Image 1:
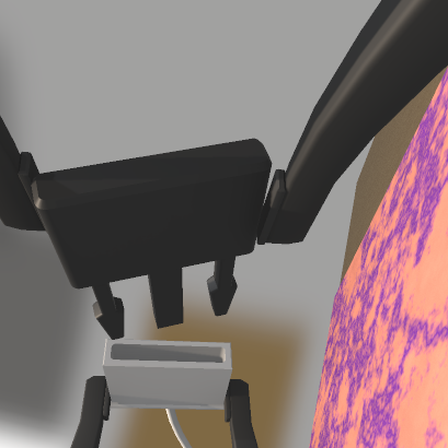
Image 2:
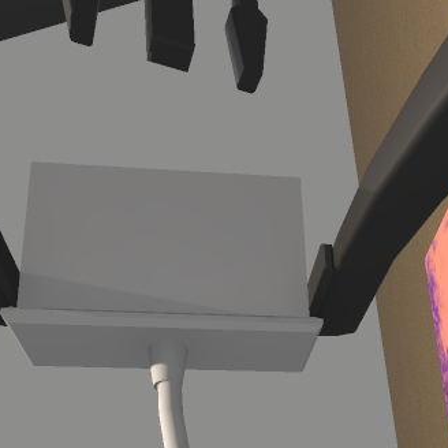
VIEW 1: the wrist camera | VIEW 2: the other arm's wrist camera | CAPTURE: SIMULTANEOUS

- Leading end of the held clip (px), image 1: [168, 319]
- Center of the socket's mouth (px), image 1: [168, 353]
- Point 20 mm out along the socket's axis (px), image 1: [169, 313]
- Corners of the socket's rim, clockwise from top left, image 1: [111, 343], [225, 347], [225, 362], [110, 359]
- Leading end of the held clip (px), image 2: [170, 56]
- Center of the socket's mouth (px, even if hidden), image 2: [170, 195]
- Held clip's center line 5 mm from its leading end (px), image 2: [169, 29]
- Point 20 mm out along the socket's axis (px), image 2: [171, 99]
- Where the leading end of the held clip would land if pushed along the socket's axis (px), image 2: [169, 170]
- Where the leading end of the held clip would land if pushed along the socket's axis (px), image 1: [168, 365]
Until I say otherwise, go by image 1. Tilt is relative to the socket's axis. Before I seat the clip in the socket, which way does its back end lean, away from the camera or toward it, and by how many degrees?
Toward the camera, by 7.2 degrees.
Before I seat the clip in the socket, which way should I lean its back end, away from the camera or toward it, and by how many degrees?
Away from the camera, by 7.2 degrees.
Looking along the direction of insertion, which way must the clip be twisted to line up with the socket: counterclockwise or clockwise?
clockwise
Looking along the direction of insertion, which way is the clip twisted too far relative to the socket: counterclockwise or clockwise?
counterclockwise
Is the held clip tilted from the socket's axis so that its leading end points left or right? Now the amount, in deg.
Right, 2.9 deg
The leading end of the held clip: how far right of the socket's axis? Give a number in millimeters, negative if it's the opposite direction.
0
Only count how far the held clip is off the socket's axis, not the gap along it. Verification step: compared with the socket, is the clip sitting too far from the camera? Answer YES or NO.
NO
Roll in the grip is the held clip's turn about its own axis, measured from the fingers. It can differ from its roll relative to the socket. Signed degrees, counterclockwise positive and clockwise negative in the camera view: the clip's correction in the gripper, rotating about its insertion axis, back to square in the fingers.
-15.5°
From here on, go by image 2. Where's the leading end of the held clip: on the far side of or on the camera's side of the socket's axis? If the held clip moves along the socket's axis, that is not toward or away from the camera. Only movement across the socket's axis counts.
Camera's side
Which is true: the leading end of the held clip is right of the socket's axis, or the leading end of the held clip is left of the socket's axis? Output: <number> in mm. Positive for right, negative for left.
0
